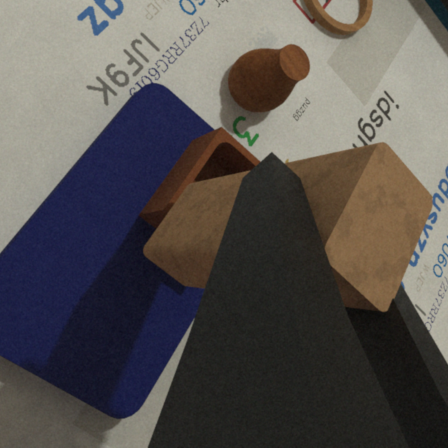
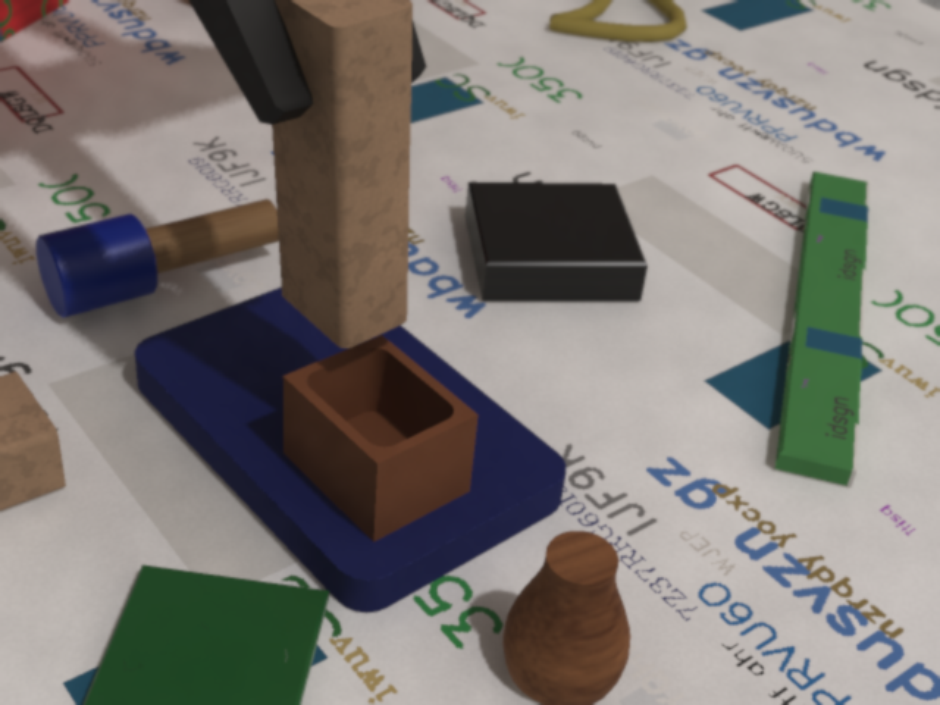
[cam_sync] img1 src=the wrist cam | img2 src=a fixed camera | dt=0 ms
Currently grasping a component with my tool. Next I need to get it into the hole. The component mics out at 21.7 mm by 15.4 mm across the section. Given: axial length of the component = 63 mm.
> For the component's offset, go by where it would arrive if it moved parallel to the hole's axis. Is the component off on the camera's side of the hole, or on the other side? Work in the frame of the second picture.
the other side
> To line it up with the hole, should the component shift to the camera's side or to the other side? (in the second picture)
the camera's side
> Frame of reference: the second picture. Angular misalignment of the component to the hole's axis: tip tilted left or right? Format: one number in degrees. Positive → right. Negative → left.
+2
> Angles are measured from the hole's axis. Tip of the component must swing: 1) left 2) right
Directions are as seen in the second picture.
1
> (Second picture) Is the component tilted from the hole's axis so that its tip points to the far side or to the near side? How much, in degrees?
2 degrees to the far side
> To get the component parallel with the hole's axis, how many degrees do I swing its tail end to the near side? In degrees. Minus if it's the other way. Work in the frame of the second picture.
-2
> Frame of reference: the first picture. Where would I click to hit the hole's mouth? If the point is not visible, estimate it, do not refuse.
(225, 192)
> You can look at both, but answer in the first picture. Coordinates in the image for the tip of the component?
(190, 233)
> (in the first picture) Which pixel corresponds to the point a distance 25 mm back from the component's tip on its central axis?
(245, 231)
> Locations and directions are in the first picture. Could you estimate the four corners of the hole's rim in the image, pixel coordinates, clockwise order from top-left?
(223, 137), (269, 178), (227, 248), (174, 207)
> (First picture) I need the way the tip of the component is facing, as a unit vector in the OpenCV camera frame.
[-0.60, 0.12, 0.79]
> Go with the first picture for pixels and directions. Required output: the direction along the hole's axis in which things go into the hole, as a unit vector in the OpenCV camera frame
[-0.56, 0.14, 0.81]
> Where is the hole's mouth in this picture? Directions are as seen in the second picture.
(379, 395)
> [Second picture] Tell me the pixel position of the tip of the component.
(343, 306)
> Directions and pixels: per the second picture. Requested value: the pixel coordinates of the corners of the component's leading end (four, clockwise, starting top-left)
(277, 292), (344, 264), (411, 320), (343, 351)
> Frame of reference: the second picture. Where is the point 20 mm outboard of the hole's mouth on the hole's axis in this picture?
(384, 306)
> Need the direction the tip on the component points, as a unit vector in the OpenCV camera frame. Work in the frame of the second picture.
[-0.04, 0.77, 0.64]
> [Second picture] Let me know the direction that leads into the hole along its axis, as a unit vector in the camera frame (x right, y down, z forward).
[-0.08, 0.79, 0.61]
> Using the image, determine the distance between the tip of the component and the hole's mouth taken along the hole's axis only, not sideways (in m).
0.008
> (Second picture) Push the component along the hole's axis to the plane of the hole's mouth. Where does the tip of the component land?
(343, 338)
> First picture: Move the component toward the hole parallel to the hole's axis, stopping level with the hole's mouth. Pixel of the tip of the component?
(177, 235)
